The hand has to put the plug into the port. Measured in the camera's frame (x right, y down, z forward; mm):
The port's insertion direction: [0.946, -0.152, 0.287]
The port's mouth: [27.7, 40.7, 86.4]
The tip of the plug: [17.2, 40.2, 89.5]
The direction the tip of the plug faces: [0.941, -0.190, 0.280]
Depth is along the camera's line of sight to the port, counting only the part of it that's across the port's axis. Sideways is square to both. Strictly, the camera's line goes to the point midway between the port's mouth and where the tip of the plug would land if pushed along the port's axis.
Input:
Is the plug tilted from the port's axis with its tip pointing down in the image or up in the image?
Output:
up

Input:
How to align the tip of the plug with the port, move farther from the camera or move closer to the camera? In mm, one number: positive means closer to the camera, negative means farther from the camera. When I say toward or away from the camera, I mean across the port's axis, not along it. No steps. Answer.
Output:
+4.2

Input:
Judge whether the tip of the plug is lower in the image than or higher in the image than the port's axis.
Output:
higher

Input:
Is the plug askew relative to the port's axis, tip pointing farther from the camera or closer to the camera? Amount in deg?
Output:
1 deg closer
